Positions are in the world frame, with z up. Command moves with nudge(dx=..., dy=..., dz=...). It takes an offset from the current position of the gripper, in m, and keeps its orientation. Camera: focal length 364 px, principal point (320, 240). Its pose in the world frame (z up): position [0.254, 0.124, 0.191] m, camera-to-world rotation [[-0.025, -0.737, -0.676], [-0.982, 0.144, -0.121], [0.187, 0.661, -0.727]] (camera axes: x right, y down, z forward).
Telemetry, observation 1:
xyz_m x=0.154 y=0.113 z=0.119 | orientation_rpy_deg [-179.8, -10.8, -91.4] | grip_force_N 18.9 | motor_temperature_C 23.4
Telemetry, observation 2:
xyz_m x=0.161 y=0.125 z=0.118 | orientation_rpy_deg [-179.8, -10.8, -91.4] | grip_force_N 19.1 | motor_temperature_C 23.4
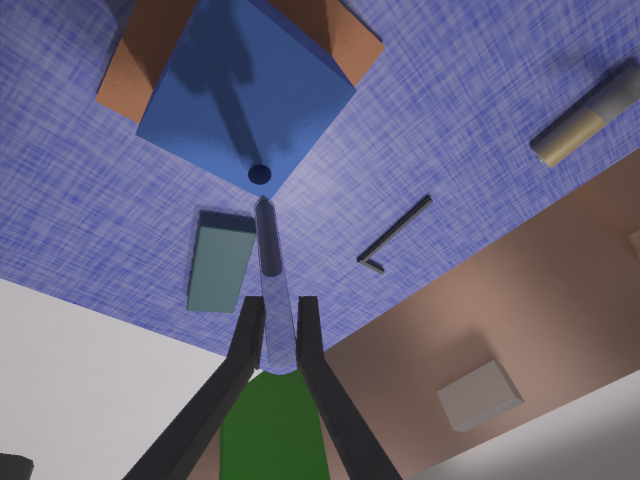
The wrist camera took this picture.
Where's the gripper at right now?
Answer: x=0.161 y=0.125 z=0.118

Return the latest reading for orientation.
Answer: [-179.8, -10.8, -91.4]

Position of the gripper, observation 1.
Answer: x=0.154 y=0.113 z=0.119

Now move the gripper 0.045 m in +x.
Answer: nudge(dx=0.045, dy=0.000, dz=0.000)
